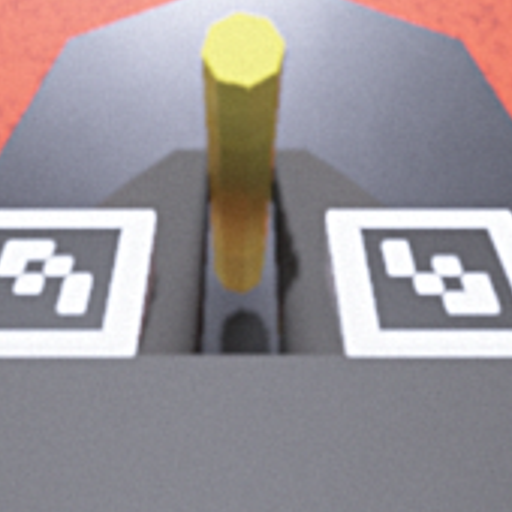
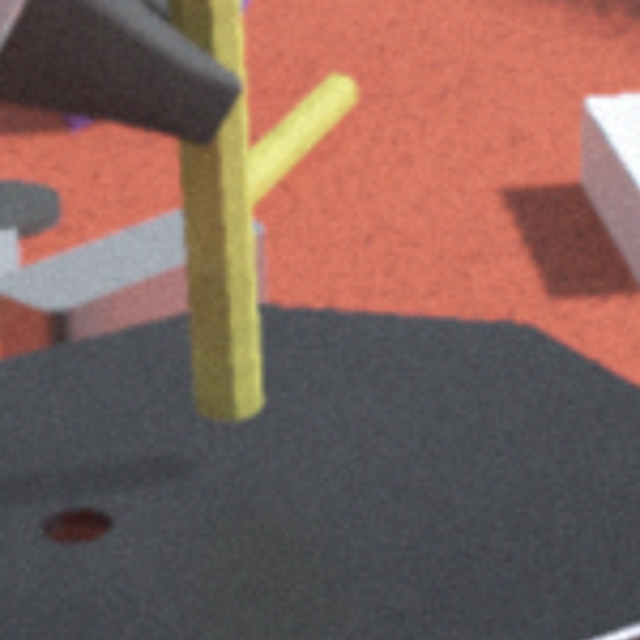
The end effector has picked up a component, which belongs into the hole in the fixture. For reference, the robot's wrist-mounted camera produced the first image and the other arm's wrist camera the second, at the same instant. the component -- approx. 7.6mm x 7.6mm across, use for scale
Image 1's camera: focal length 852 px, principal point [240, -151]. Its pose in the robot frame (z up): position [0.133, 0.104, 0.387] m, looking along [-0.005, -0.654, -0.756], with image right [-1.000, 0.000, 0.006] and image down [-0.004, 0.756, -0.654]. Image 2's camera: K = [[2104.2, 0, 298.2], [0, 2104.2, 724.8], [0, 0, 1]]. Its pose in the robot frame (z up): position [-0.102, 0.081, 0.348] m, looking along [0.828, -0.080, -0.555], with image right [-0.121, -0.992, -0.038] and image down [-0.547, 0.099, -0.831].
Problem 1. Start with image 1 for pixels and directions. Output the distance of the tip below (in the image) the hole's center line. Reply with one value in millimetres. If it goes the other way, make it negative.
-20
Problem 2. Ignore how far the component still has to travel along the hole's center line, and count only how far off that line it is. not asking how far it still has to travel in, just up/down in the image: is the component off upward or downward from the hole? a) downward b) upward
b
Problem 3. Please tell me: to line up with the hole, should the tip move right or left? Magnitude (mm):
13 mm right
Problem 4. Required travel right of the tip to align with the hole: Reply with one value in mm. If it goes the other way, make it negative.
13
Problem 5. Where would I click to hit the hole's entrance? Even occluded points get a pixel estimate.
[325, 418]
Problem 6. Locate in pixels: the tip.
[239, 267]
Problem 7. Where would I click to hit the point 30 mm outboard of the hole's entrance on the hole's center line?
[344, 383]
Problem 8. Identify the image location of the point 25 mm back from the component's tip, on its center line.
[240, 216]
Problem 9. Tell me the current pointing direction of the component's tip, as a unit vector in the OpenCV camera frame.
[-0.01, 0.65, 0.76]
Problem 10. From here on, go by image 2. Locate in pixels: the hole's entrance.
[77, 525]
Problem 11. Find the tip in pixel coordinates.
[229, 407]
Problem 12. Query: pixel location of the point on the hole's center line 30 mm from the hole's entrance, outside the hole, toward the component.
[50, 283]
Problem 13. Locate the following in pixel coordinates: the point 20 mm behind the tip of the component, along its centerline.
[219, 250]
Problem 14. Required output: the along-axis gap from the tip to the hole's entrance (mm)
7
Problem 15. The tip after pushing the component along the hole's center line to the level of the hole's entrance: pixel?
[232, 461]
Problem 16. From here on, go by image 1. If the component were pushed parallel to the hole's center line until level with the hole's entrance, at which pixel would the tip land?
[239, 279]
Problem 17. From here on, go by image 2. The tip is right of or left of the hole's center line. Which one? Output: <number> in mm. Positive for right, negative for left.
19
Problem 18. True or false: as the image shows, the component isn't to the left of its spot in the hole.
True
